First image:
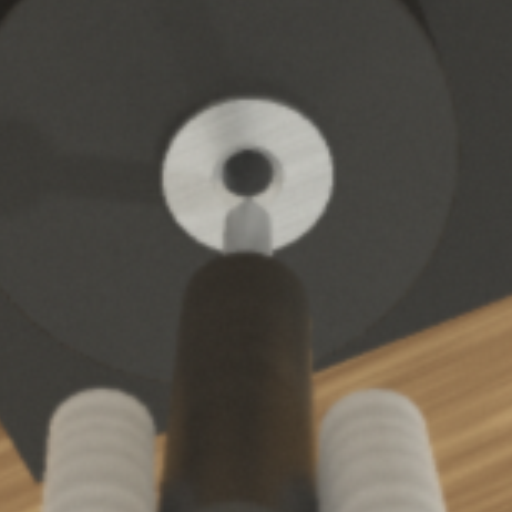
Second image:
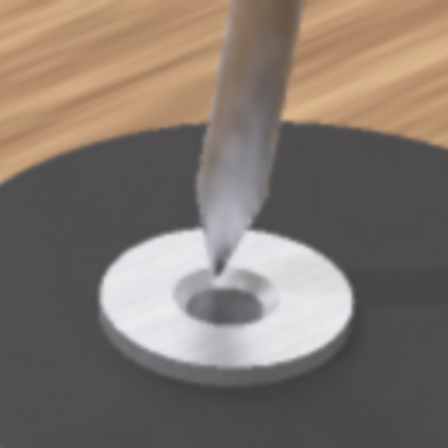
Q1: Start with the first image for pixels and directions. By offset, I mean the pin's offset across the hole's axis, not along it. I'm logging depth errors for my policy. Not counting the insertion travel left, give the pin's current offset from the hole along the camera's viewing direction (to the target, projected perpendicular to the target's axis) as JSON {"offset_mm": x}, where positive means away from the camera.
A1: {"offset_mm": 3}
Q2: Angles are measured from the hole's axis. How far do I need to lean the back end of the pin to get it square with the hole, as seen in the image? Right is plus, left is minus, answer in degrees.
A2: 3°
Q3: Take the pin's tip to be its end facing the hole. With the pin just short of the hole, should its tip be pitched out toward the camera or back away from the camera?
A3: Out toward the camera
